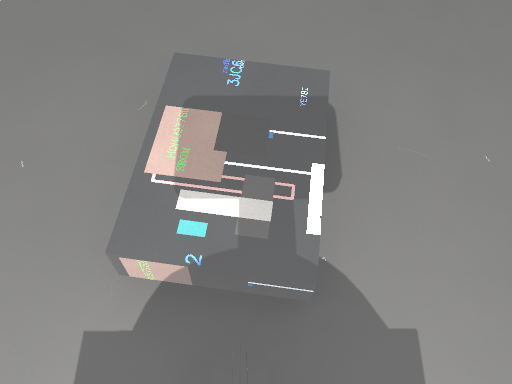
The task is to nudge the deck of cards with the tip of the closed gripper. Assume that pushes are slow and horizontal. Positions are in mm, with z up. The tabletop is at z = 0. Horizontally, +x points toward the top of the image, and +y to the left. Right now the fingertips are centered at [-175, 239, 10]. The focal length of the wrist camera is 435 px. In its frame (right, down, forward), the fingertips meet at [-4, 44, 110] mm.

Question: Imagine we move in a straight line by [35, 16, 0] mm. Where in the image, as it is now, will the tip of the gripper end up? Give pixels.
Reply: [189, 240]

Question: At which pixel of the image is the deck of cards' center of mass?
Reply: [234, 163]

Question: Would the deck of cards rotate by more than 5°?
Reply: Yes.

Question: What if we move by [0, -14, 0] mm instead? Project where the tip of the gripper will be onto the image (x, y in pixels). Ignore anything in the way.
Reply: [296, 367]

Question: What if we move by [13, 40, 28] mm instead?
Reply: [53, 277]

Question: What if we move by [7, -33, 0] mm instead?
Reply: [366, 337]
